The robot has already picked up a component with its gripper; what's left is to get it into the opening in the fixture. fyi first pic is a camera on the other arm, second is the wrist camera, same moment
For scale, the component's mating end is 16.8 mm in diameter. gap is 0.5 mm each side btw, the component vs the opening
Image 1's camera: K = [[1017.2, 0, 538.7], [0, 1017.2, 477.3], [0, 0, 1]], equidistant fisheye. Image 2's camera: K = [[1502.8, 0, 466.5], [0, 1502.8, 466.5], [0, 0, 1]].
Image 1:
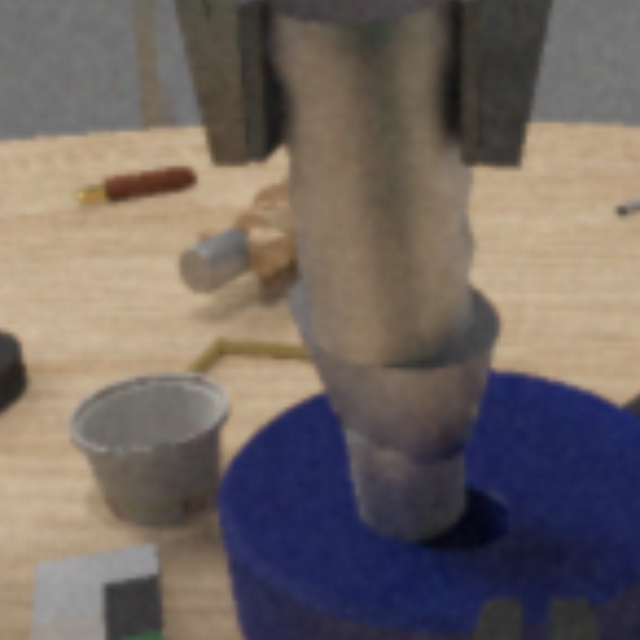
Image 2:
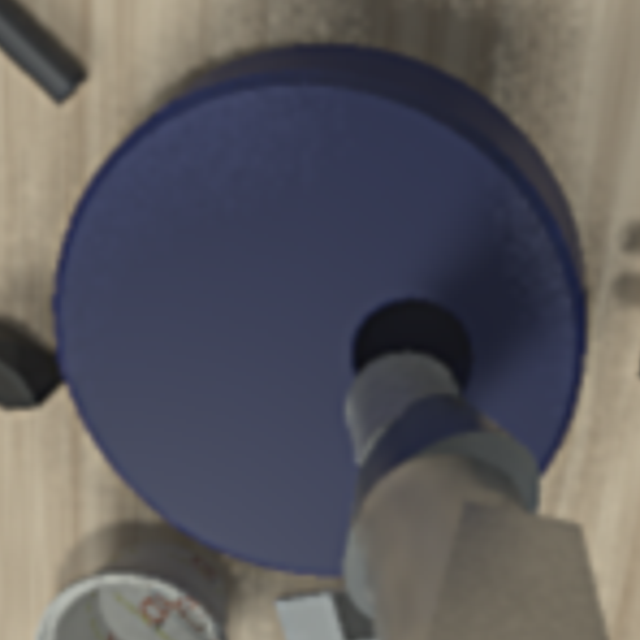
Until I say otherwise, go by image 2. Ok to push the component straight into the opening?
Not yet. Swing the component's tail end 15° left, pivoting on its tip. Move the component 7 mm towards the camera. Then guide it straight in.
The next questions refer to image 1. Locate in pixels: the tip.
[412, 501]
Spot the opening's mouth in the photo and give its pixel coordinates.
[454, 515]
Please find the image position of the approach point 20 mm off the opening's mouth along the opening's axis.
[453, 402]
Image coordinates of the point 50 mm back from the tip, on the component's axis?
[383, 227]
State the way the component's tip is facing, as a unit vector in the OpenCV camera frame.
[-0.02, 0.68, 0.73]
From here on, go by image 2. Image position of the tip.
[402, 403]
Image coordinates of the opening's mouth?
[412, 357]
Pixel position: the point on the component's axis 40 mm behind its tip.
[446, 543]
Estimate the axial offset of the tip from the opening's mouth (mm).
2 mm
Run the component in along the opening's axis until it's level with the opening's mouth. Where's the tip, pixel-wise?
[403, 397]
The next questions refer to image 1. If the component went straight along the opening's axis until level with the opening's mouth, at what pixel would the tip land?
[412, 513]
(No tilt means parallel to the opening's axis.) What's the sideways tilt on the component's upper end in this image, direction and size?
Left, 3°
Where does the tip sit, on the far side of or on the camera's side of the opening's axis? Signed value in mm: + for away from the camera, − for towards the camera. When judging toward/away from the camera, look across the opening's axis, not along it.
1
